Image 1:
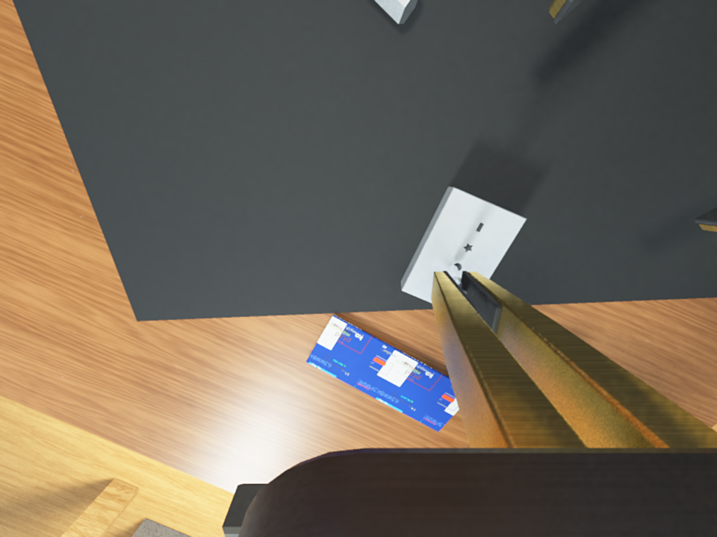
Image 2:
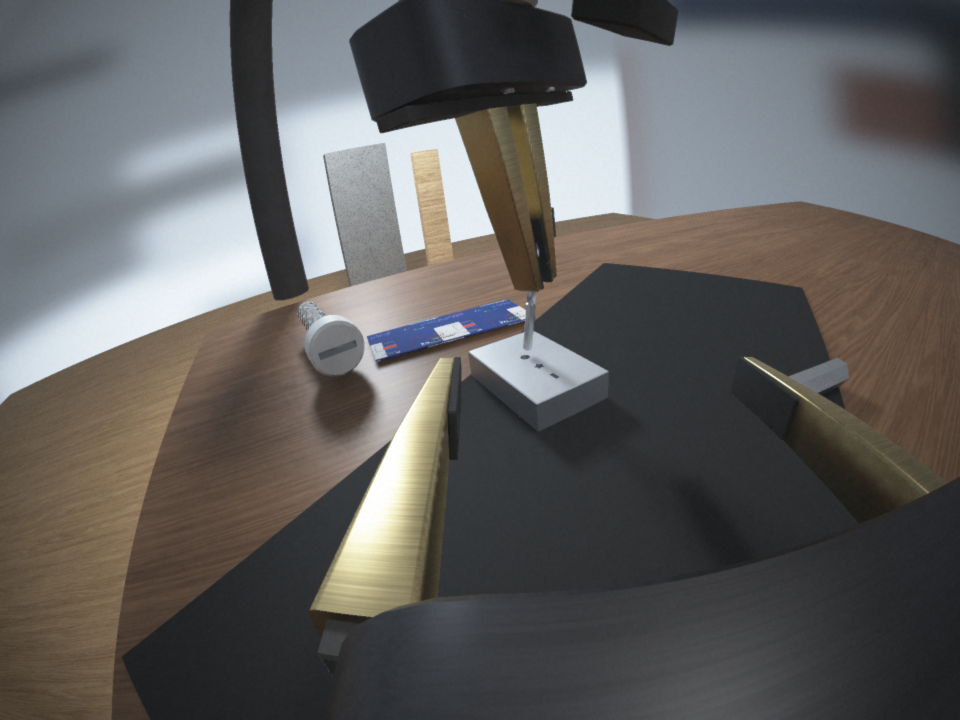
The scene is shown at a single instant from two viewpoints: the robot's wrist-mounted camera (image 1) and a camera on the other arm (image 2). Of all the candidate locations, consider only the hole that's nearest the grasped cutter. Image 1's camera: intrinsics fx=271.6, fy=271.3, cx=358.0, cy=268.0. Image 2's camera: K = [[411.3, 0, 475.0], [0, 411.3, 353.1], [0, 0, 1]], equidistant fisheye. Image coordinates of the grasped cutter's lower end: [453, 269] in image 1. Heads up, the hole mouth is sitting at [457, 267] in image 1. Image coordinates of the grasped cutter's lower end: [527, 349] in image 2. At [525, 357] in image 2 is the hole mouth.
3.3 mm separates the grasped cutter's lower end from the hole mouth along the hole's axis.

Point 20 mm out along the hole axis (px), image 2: [522, 322]
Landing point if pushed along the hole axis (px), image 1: [451, 267]
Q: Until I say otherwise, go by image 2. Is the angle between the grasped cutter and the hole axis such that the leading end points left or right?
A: Left
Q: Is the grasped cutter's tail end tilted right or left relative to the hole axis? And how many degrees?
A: 8.4° right
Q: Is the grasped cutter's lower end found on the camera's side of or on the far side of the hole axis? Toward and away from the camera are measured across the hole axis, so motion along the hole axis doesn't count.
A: Far side
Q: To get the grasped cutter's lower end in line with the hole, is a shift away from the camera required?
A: No
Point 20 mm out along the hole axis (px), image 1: [466, 278]
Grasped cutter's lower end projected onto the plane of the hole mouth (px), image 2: [527, 354]
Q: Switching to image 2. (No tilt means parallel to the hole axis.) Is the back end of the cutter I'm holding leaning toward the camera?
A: No.
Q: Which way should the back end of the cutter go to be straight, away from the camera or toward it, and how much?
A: Toward the camera, 4.4 degrees.
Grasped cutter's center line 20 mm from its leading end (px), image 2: [530, 313]
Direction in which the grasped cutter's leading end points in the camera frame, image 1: [0.26, -0.23, 0.94]
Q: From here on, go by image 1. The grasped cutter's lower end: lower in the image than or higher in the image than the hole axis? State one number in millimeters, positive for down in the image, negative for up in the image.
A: 0
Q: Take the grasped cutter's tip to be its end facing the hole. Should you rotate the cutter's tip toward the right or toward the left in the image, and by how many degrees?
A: Toward the left, 8.4°
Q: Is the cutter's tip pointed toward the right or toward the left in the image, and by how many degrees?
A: Toward the right, 8.4°
